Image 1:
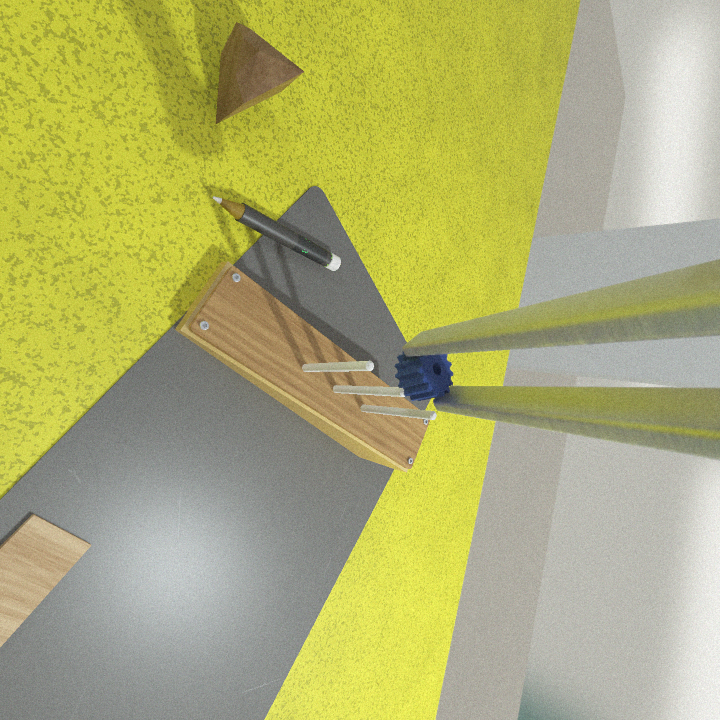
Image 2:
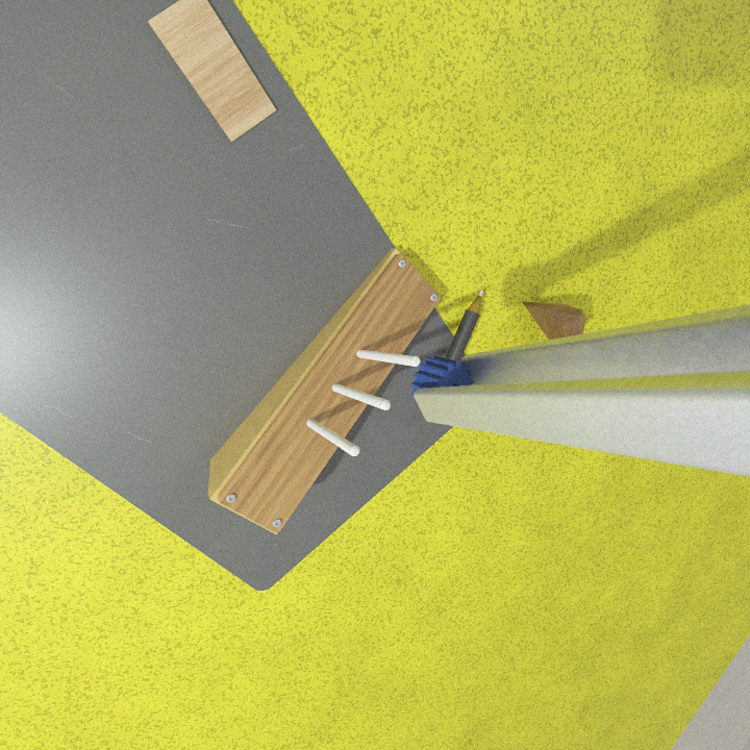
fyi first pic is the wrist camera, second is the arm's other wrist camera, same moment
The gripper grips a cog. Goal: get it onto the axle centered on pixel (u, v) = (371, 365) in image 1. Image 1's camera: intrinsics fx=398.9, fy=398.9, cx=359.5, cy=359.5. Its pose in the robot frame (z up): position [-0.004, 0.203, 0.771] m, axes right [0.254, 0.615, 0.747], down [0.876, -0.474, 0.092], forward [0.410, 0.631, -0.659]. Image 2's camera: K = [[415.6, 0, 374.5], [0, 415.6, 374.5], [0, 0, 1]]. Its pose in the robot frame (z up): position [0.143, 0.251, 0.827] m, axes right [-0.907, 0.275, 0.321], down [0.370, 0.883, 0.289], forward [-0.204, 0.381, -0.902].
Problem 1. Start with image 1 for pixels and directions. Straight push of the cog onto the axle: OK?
No. Swing the cog's back end 11° toward the bottom of the picture and 6° toward the viewer, pivoting on its leading end. Shift the cog 5.0 mm toward the top of the picture and 8.1 mm toward the viewer. Then slide it straight on.
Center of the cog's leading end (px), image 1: (412, 375)
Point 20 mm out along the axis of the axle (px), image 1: (399, 364)
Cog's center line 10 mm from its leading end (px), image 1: (429, 371)
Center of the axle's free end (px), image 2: (417, 361)
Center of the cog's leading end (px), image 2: (430, 382)
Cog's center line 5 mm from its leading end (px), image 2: (438, 385)
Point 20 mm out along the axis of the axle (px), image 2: (441, 365)
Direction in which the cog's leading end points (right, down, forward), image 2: [-0.61, -0.21, 0.76]
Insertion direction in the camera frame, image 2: [-0.46, -0.11, 0.88]
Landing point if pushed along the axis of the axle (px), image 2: (406, 377)
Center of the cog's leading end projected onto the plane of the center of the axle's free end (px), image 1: (384, 375)

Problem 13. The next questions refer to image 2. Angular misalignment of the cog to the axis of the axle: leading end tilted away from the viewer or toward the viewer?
Toward
